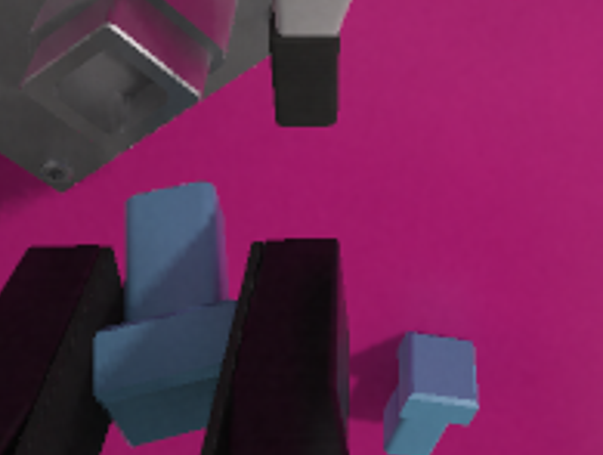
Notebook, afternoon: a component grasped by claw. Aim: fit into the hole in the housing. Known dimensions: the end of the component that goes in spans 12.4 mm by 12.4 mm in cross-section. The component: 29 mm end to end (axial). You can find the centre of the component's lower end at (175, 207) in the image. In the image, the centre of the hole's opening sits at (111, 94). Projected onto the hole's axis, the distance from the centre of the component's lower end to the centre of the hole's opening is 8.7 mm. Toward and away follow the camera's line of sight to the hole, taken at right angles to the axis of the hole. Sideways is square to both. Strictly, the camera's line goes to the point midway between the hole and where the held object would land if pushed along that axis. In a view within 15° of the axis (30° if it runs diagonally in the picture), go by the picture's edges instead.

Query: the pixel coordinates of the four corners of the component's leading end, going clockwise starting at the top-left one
(126, 196), (209, 179), (221, 218), (143, 235)
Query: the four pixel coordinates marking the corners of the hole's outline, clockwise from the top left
(45, 90), (108, 46), (175, 97), (113, 139)
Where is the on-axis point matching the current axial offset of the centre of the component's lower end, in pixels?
(95, 137)
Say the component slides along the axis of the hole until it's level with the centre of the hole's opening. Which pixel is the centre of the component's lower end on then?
(186, 163)
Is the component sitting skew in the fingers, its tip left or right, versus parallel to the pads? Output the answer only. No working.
left
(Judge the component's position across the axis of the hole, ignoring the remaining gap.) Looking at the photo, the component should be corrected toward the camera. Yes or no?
Yes
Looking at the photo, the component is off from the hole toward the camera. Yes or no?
No
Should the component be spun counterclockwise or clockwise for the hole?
Counterclockwise
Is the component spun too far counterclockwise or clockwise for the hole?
Clockwise
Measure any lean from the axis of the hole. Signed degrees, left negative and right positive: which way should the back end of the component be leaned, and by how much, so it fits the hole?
-14°
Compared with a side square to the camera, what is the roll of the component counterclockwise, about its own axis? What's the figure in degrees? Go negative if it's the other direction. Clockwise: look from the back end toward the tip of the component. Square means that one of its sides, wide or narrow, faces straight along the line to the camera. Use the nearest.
9
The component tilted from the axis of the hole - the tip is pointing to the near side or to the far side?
near side
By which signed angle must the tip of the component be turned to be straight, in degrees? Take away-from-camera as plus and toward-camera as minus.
+8°
